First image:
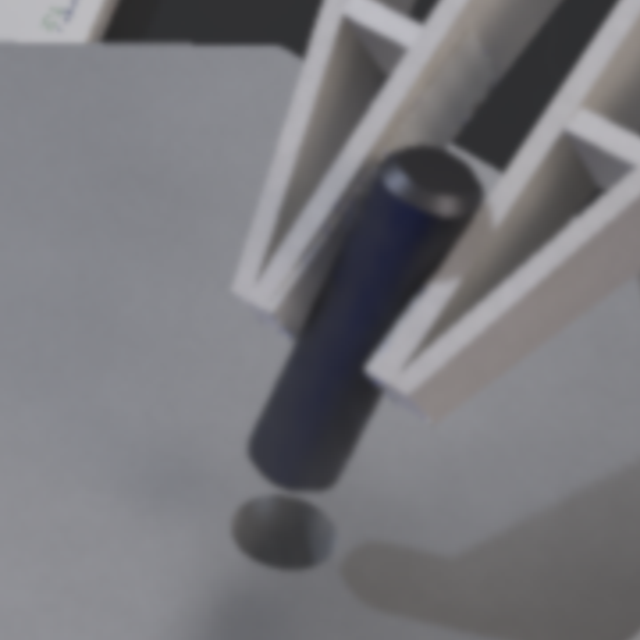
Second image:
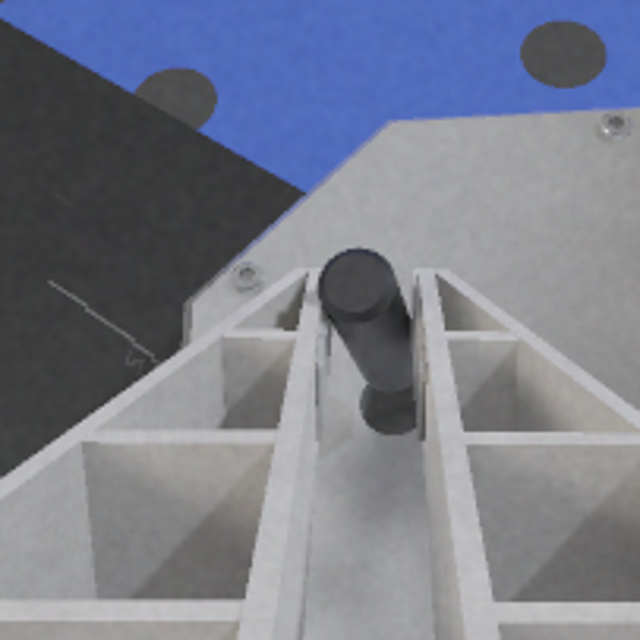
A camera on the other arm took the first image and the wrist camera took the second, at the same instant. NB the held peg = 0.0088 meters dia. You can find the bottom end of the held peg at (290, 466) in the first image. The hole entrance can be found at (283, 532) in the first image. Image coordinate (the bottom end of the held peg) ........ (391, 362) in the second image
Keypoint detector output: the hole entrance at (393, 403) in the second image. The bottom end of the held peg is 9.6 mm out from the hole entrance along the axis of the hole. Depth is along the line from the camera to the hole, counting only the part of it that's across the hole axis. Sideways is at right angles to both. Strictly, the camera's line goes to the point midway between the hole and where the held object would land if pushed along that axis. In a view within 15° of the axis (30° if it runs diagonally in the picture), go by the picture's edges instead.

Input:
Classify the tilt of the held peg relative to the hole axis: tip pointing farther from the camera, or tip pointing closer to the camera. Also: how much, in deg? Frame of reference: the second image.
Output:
8 degrees farther
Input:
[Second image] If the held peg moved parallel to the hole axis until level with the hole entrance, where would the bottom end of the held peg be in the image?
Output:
(394, 390)
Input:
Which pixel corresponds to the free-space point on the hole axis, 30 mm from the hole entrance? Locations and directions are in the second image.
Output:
(383, 306)
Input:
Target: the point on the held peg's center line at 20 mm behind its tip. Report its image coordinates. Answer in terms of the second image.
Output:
(371, 317)
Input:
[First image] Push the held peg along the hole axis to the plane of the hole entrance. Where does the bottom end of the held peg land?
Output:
(268, 541)
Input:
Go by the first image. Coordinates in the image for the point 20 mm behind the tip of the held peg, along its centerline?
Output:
(377, 292)
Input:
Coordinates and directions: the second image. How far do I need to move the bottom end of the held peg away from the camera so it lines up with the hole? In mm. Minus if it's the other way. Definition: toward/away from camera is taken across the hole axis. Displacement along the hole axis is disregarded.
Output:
-2.0
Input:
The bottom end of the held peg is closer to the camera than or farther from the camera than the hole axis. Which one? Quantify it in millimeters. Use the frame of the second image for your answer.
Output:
2.0 mm farther
